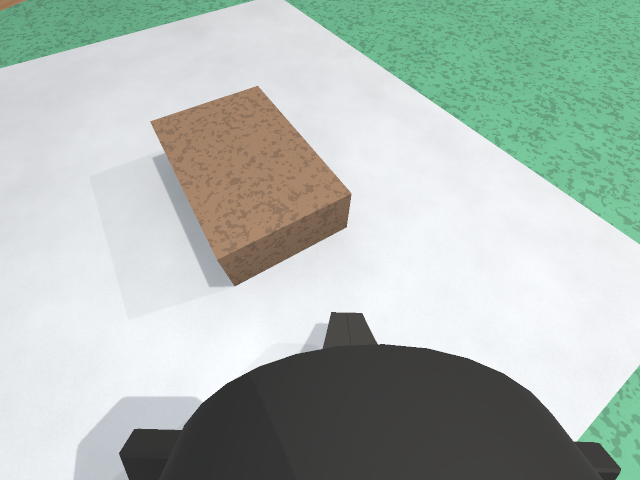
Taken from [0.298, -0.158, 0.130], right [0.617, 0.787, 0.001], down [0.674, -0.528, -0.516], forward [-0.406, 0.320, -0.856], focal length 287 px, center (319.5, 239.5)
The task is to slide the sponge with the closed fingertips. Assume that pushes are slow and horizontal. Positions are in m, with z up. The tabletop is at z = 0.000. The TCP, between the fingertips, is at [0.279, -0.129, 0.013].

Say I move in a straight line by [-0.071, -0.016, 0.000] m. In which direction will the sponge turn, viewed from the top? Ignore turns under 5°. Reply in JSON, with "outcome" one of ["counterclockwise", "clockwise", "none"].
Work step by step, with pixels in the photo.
The push goes from [346, 317] to [225, 224].
In the photo, it goes mostly left.
The center of mass is at [247, 174].
The push's line passes below the center of mass.
Pushing left, below the center of mass, turns it clockwise.
Answer: {"outcome": "clockwise"}

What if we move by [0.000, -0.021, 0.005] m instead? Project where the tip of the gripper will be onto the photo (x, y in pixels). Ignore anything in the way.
[304, 349]

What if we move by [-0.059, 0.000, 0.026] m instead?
[257, 188]

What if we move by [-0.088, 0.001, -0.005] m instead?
[241, 193]

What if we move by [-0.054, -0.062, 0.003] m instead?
[145, 305]
